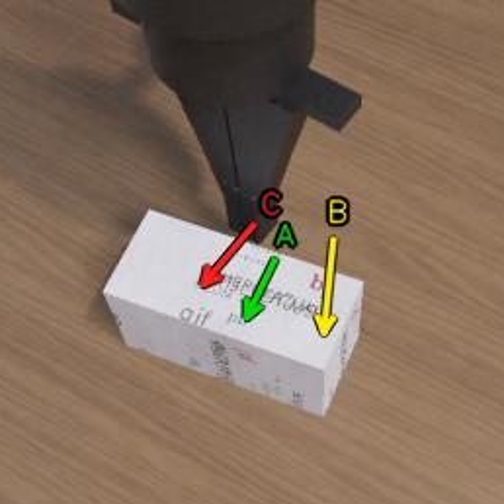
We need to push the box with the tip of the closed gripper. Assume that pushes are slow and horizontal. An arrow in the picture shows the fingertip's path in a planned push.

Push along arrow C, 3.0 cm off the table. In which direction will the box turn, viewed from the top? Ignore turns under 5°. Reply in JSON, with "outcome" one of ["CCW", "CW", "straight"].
{"outcome": "CCW"}
